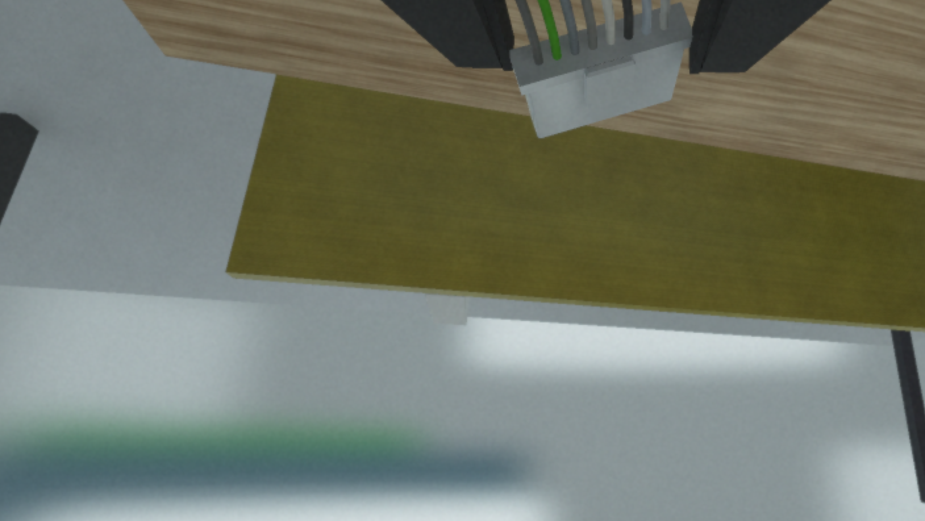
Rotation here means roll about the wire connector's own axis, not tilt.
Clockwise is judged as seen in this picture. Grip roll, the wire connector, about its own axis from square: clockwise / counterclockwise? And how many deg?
18.6° counterclockwise
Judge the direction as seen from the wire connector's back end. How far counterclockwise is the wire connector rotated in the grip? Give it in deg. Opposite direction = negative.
18.6
